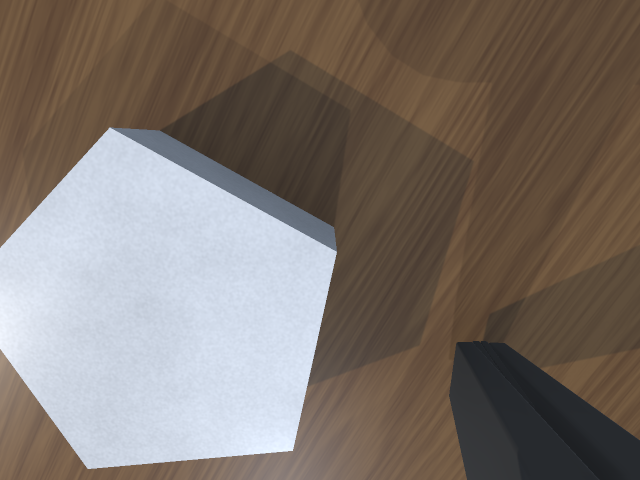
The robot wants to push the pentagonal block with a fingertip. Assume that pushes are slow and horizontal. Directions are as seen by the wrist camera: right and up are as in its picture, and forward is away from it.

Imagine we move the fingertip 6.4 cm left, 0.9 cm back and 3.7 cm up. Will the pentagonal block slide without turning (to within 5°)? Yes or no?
No
